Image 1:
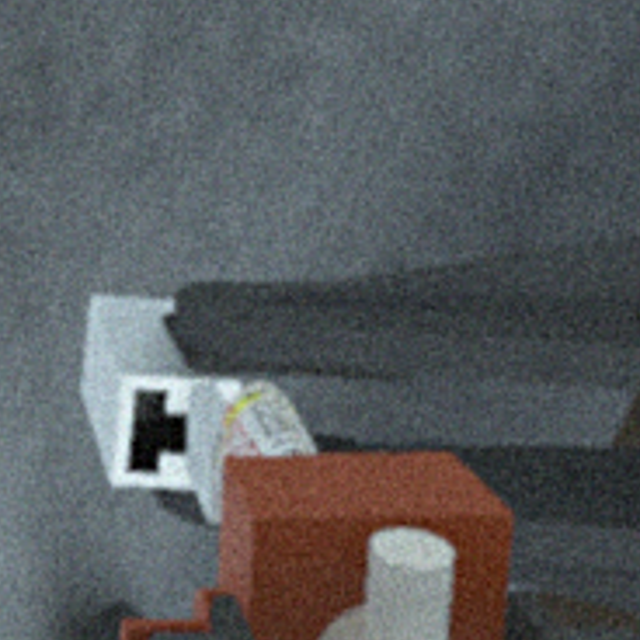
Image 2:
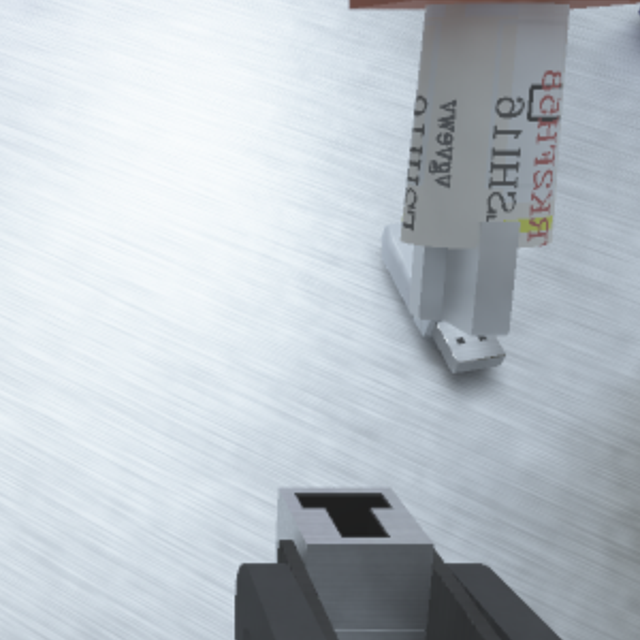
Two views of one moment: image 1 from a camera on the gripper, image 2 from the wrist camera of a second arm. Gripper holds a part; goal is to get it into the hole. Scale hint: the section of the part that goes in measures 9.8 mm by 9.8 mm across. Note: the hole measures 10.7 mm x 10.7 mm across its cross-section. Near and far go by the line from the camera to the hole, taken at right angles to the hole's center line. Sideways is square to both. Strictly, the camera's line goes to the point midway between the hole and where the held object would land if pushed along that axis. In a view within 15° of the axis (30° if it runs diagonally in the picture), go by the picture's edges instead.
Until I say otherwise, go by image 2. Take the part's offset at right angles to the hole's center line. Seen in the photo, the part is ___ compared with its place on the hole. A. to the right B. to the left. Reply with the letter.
A

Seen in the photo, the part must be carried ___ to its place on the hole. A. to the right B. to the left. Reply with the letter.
B
